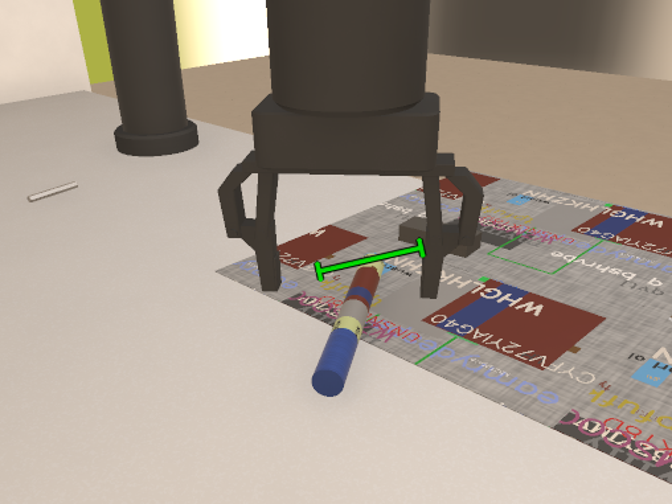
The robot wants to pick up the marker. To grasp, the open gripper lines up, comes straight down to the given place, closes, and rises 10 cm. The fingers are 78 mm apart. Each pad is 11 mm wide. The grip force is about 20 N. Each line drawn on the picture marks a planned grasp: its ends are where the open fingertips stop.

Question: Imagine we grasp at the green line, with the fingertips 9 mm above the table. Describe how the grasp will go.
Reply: A finger catches its edge, and pushes it aside.
